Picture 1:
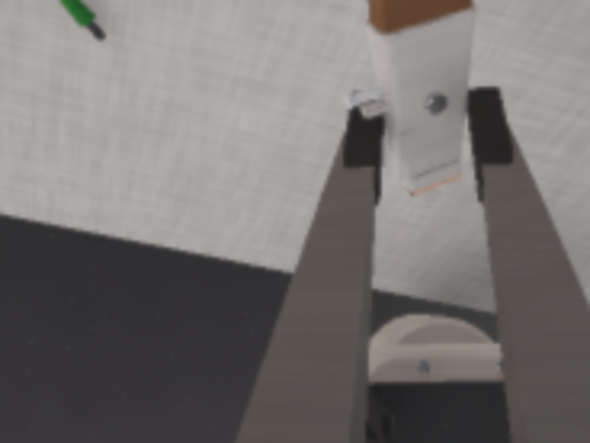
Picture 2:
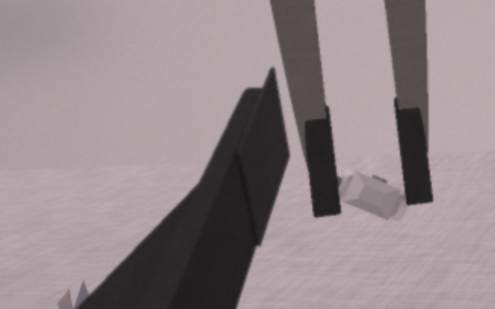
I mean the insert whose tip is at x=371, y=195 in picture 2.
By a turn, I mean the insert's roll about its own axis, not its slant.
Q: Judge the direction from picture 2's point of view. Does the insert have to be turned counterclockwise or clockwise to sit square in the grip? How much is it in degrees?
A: 29.7° counterclockwise

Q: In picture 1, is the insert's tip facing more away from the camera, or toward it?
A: away

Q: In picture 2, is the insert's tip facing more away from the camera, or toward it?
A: toward

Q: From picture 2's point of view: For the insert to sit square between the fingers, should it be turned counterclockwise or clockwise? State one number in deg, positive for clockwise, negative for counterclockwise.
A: -29.7
